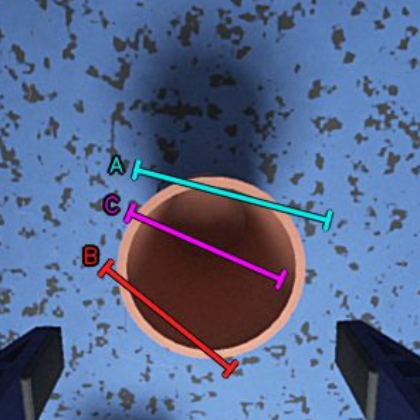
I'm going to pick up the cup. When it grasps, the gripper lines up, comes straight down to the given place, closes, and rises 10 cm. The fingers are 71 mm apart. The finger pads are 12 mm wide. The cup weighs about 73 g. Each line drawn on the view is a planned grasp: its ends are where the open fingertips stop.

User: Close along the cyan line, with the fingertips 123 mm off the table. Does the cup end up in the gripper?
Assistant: No
